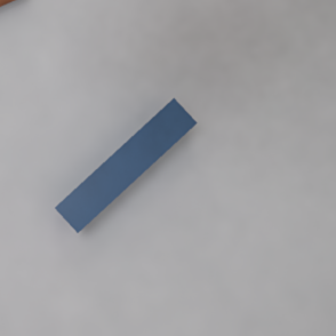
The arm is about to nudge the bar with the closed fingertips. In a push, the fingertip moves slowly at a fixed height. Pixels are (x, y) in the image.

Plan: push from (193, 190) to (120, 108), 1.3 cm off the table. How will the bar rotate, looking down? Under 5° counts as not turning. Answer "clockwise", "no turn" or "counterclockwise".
counterclockwise
